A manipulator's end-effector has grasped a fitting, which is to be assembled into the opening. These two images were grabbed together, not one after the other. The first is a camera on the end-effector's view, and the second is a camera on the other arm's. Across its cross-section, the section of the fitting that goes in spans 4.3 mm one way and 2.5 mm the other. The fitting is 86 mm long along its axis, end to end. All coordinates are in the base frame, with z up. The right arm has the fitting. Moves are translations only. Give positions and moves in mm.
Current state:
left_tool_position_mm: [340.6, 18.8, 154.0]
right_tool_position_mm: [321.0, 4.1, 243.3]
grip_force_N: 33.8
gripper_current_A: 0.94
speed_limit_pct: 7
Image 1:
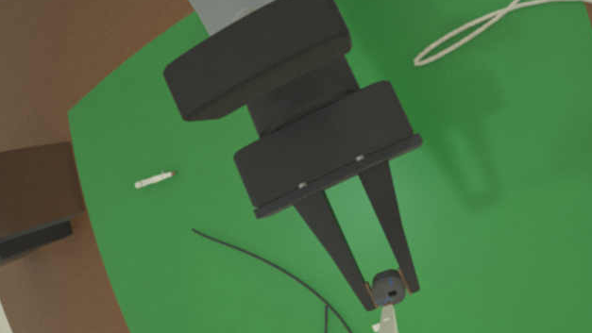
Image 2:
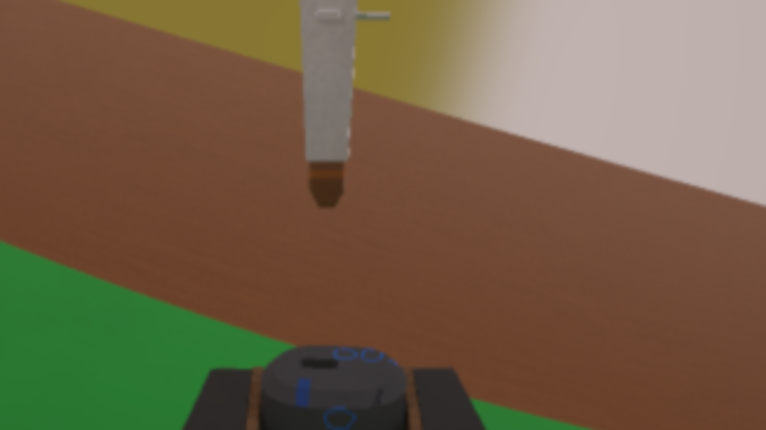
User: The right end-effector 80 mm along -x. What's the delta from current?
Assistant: [-80.0, 0.0, 0.0]
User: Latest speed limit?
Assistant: 7%
